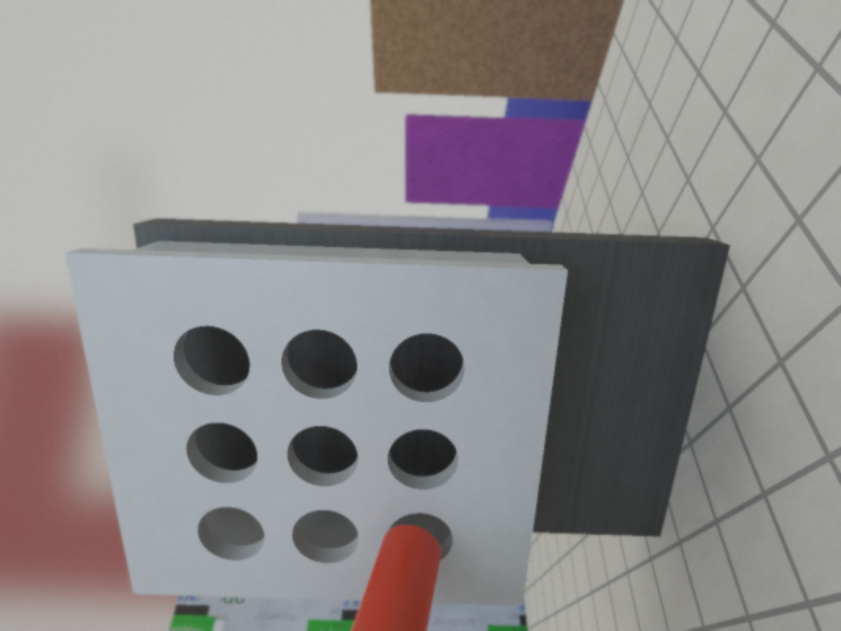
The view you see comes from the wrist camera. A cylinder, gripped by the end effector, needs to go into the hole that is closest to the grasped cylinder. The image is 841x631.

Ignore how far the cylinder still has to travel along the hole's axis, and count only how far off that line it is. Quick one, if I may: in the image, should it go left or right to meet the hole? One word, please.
right

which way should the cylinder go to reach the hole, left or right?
right

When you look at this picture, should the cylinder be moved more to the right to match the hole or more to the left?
right

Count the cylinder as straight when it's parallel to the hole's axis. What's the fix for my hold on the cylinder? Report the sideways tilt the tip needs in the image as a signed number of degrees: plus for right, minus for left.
-10°

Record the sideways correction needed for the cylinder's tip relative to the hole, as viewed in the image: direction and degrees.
Left, 10°
